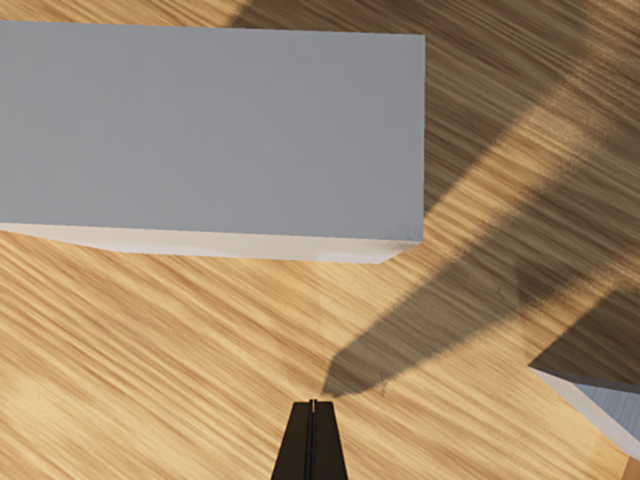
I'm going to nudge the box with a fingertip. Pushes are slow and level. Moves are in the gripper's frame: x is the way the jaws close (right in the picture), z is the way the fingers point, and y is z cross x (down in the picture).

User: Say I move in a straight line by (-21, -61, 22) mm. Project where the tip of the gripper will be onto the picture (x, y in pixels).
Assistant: (242, 190)

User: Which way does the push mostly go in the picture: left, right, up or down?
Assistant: up

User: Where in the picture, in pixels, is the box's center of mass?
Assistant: (231, 171)

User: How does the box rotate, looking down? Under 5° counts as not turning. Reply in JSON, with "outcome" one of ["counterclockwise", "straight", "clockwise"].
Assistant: {"outcome": "straight"}
